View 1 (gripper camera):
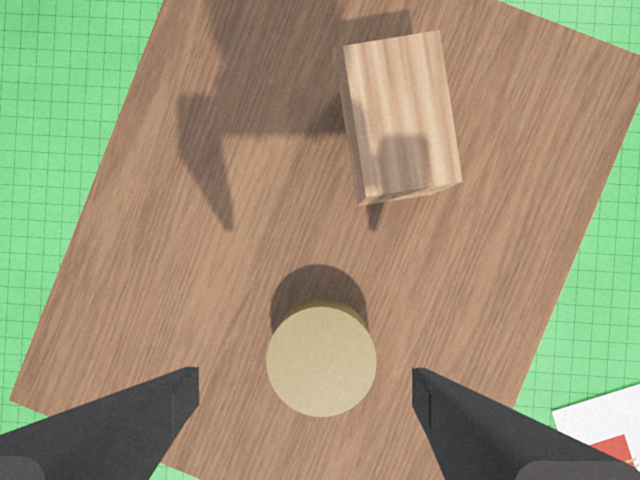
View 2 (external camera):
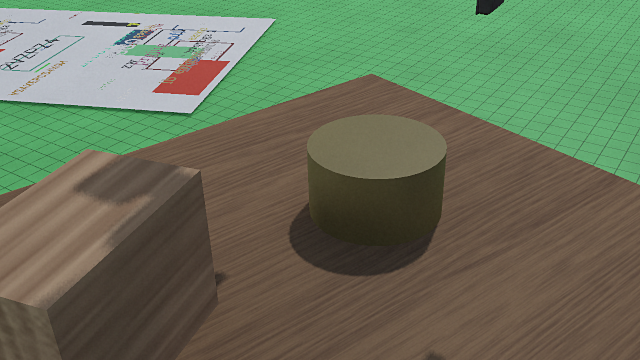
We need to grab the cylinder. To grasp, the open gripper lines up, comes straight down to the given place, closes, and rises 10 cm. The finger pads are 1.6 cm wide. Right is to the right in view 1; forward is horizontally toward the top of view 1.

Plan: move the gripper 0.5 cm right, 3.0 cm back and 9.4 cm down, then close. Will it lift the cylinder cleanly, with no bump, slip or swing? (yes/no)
yes

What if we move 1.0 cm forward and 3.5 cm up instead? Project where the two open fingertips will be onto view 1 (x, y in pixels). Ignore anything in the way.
(163, 396) and (435, 397)

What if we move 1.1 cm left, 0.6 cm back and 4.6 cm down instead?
(207, 363) and (371, 364)
